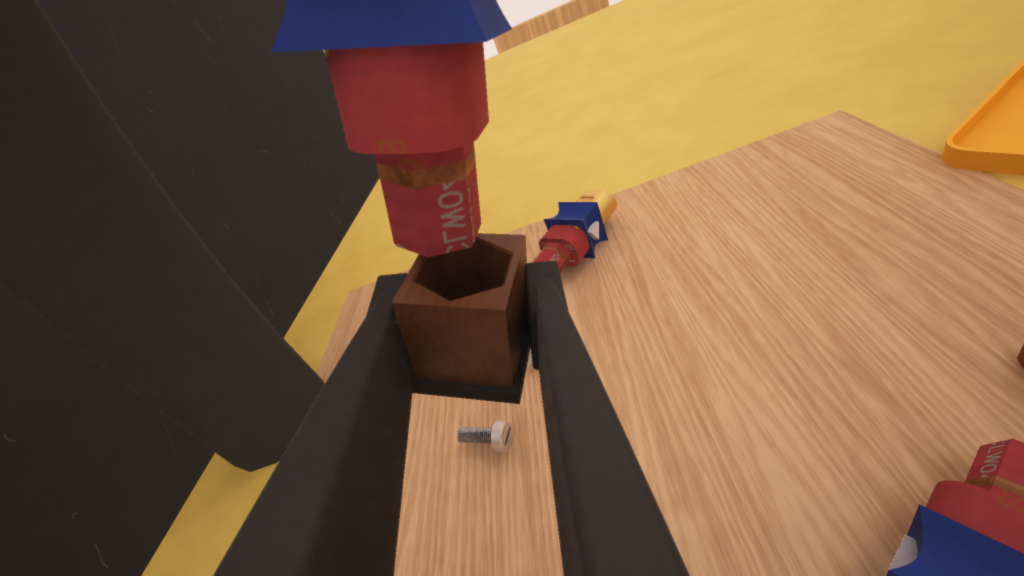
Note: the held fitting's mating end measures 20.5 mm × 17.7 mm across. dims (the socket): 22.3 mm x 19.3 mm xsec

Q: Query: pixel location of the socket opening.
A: (463, 266)

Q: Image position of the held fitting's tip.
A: (439, 236)

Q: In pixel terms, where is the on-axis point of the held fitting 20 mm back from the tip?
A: (425, 146)

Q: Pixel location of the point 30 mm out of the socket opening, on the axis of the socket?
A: (440, 128)

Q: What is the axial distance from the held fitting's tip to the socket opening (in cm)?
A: 0.34

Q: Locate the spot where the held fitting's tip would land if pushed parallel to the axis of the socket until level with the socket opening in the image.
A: (442, 249)

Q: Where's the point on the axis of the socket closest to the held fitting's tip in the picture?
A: (461, 253)

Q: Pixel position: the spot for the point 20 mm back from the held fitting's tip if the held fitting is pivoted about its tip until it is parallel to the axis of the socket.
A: (422, 151)

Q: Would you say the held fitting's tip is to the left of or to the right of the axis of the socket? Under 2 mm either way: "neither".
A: left

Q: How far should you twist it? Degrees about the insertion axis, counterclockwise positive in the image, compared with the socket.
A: -3.8

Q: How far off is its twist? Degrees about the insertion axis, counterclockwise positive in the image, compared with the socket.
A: +3.8

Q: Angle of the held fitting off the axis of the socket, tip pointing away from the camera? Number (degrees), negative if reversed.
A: -6.8

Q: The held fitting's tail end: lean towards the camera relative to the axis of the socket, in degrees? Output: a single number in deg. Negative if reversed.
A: -6.8

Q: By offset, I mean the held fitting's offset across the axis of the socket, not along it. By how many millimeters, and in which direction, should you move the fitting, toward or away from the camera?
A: 7.9 mm toward the camera

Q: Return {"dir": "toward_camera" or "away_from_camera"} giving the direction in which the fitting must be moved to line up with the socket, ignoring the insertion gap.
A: {"dir": "toward_camera"}

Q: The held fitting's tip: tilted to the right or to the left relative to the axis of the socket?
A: left

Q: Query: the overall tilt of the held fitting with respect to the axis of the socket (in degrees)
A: 7.3
